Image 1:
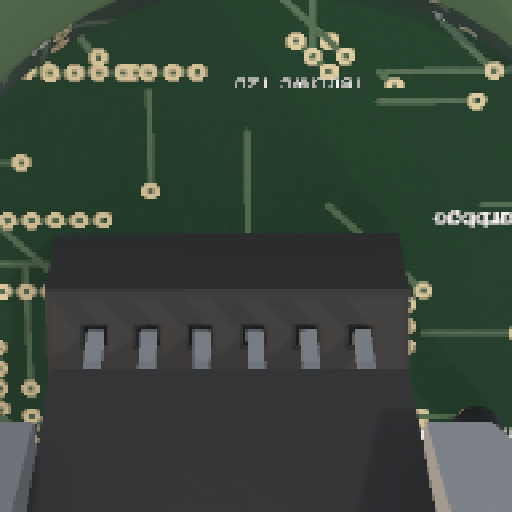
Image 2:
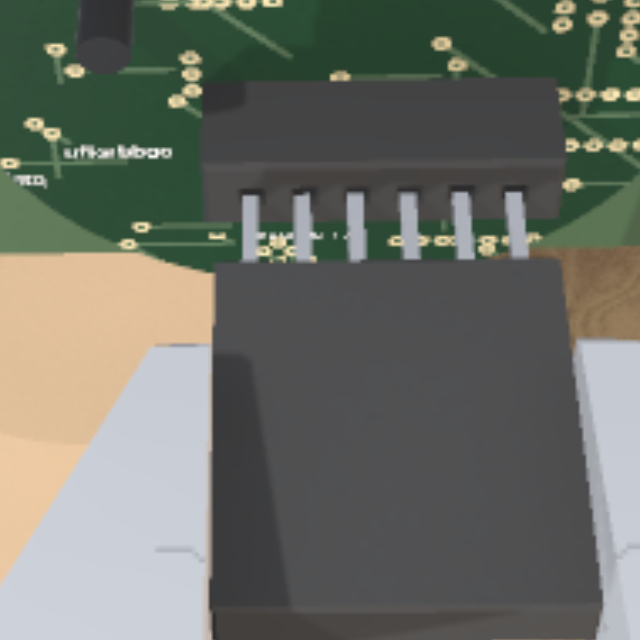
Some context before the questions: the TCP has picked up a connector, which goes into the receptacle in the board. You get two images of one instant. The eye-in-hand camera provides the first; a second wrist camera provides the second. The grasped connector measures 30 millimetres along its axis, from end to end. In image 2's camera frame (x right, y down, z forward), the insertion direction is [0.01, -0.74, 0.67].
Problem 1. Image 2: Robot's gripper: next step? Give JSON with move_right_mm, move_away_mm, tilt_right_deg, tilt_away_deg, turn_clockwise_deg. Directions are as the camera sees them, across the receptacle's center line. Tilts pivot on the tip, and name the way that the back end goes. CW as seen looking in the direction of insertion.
{"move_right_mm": 0.1, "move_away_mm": -0.1, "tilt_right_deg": 0, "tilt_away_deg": 0, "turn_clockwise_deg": 0}
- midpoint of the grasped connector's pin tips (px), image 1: x=228, y=336
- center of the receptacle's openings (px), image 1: x=227, y=337
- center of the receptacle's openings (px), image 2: x=382, y=195
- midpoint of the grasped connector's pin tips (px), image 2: x=381, y=198
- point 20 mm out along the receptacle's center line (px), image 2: x=397, y=463
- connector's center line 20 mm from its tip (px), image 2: x=396, y=466
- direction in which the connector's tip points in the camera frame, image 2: [0.01, -0.74, 0.67]
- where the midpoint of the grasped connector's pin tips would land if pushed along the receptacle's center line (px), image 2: x=381, y=196
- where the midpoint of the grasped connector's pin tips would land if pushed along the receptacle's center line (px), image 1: x=228, y=335
